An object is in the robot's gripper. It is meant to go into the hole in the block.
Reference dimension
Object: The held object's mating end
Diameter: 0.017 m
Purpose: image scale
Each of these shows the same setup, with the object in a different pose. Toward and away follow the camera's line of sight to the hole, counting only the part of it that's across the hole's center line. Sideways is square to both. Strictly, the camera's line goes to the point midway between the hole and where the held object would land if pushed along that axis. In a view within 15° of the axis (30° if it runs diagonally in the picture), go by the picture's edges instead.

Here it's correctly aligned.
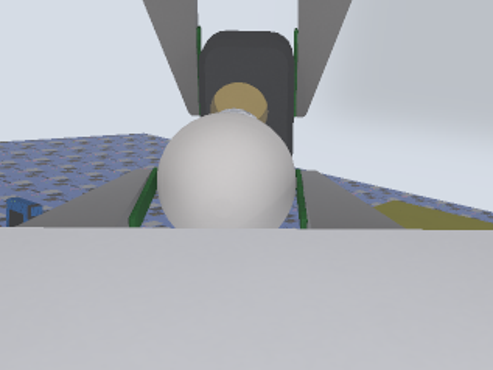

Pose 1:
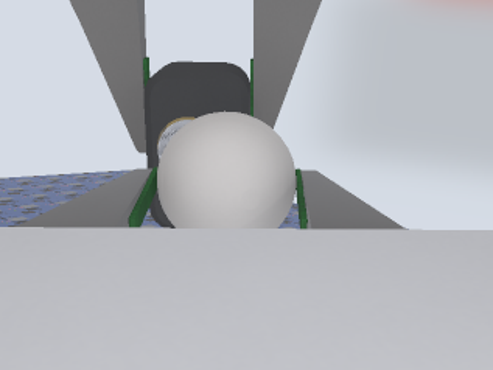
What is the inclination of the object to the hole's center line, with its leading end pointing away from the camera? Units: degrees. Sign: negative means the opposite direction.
11

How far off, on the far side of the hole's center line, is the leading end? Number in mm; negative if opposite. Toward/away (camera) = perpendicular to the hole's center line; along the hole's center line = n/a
-2.7
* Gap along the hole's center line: 10.9 mm

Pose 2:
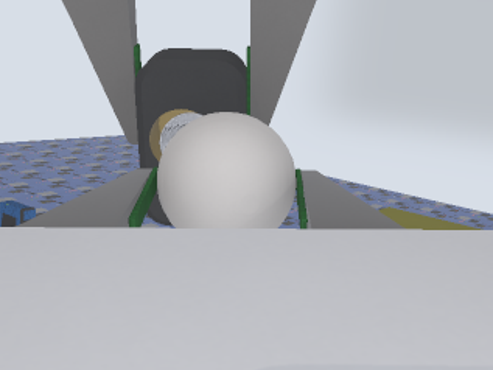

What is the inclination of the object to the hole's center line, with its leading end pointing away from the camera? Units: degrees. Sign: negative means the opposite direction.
10

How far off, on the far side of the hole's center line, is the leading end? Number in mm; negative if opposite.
-1.7
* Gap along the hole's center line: 2.8 mm

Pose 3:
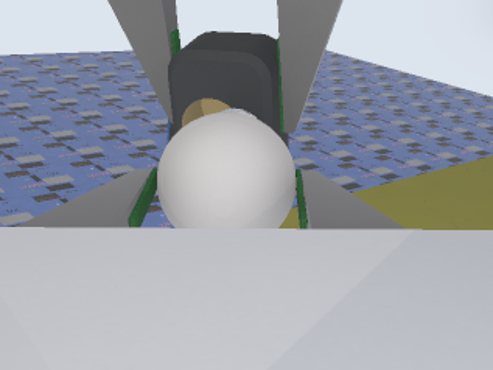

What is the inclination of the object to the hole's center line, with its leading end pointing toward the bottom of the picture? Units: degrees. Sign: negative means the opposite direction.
8
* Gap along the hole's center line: 4.7 mm

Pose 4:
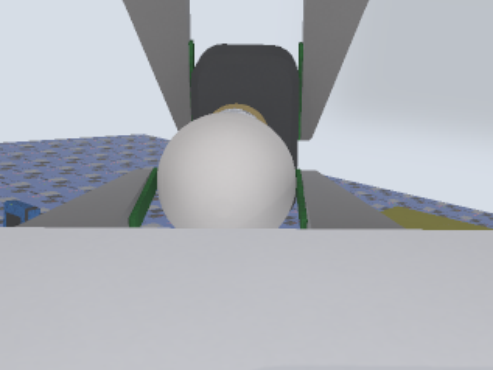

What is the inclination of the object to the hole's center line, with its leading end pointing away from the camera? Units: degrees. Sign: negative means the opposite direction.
0

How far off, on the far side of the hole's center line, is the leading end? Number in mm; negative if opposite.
-0.5
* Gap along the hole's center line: 3.1 mm

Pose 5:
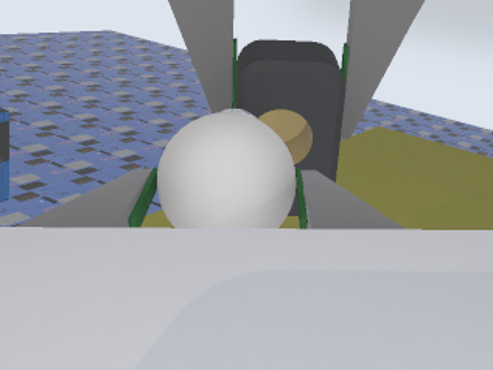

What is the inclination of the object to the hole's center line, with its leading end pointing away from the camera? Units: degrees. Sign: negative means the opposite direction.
9

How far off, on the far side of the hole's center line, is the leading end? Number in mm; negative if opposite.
-2.4
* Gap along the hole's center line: 1.7 mm

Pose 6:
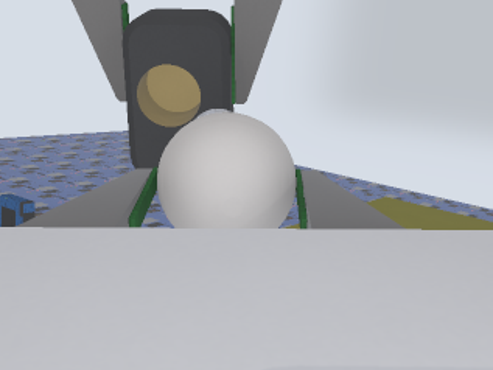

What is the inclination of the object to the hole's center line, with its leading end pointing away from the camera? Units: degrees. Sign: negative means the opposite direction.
3

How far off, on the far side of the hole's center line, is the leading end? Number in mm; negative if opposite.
1.8
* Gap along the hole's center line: 12.3 mm

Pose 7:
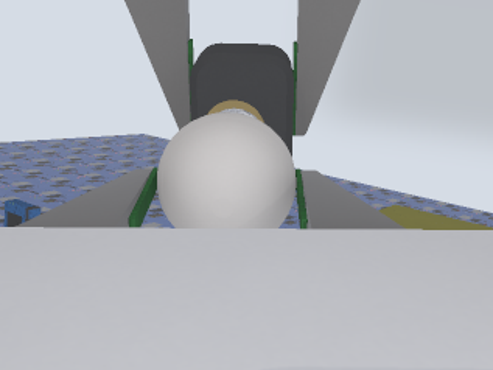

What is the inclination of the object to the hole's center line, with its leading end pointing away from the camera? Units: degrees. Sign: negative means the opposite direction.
0

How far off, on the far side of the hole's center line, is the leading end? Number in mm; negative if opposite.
-1.9
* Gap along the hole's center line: 11.9 mm
